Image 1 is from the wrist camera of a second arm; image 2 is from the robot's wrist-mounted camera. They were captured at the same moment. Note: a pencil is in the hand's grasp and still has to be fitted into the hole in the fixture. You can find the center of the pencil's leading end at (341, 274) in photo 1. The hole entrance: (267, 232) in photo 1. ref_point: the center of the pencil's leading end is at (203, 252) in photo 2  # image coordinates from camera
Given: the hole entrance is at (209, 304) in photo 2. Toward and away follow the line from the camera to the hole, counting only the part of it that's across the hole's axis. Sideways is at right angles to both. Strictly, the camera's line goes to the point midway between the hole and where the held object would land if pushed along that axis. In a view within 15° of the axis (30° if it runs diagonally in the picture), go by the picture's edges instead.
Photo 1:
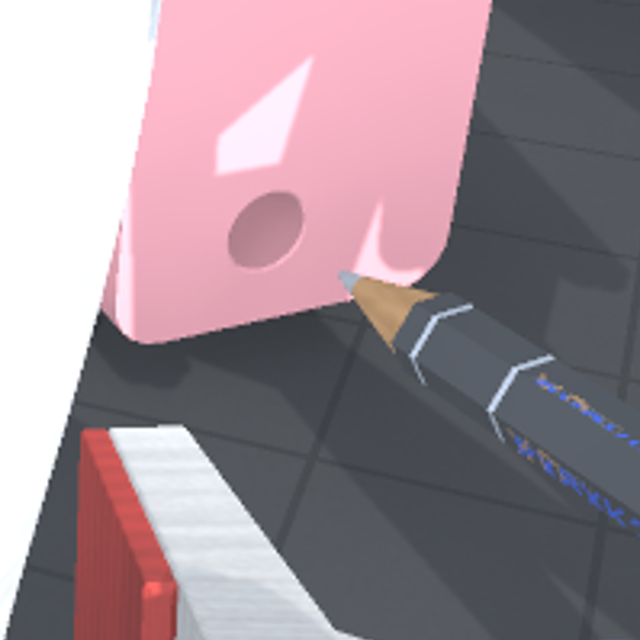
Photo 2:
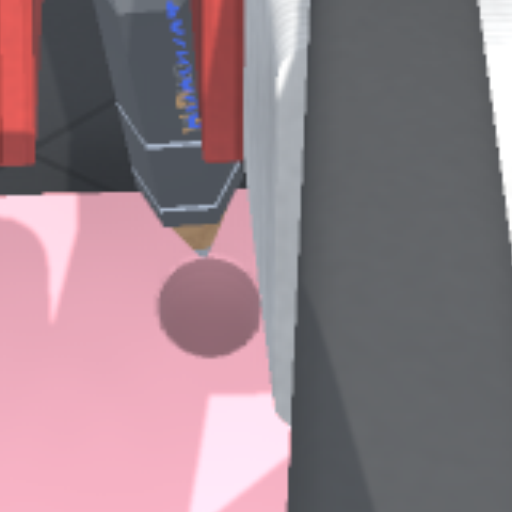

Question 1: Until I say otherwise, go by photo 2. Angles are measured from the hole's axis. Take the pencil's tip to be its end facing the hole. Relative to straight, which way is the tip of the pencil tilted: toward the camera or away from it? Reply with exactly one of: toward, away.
away
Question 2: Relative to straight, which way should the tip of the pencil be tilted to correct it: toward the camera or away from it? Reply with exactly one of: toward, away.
toward
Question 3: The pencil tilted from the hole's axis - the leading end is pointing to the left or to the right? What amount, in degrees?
right, 5 deg
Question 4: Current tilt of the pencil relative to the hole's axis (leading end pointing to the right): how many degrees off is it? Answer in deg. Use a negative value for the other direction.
+5
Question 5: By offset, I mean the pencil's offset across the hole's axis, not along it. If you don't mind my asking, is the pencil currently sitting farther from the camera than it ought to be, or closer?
closer
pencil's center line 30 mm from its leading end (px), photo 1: (576, 431)
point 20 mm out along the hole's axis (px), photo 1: (384, 330)
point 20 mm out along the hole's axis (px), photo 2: (209, 185)
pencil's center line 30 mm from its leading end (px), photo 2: (165, 59)
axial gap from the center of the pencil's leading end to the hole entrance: 11.9 mm
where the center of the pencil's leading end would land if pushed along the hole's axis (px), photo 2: (203, 321)
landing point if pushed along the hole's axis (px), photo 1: (274, 218)
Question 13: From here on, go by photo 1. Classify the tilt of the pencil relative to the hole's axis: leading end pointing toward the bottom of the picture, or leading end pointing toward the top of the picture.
down
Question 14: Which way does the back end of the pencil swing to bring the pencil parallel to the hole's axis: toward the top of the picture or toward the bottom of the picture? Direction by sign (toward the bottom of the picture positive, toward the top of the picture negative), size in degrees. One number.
+4
